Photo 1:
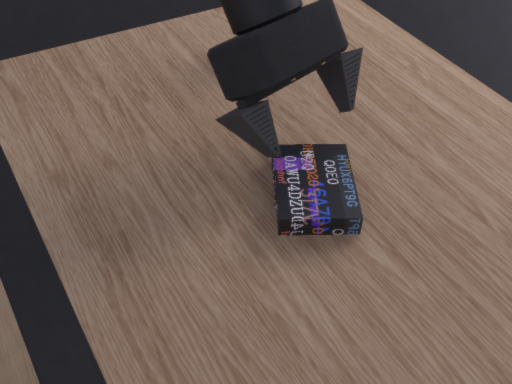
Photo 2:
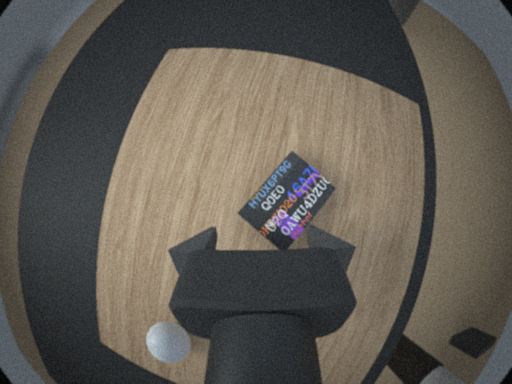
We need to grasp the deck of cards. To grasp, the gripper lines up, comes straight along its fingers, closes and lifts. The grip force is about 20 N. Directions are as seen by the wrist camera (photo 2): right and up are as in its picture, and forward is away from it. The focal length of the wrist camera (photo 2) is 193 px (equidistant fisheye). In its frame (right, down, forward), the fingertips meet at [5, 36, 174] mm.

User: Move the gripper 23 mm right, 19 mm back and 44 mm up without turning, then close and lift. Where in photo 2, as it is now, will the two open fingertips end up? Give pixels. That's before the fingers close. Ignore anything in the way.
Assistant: [238, 183] and [337, 182]

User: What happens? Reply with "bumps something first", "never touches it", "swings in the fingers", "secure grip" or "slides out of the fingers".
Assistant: never touches it
